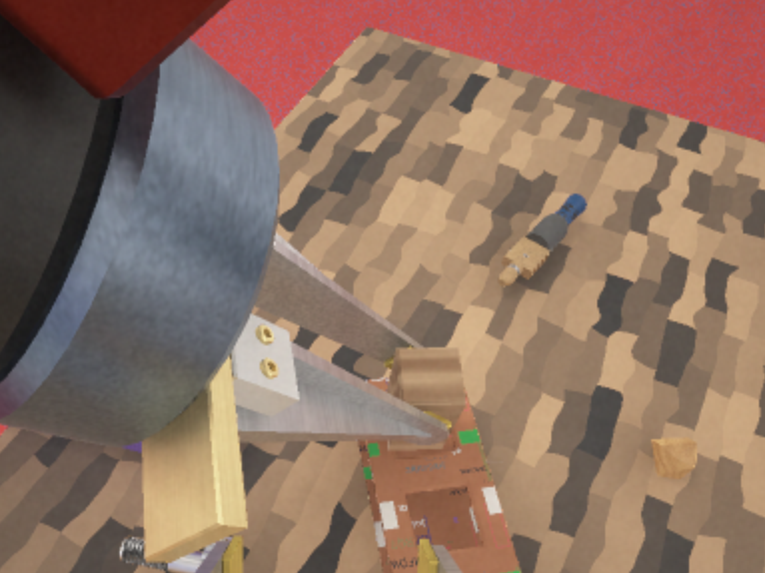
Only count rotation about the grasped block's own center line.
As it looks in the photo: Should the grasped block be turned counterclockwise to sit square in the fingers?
yes
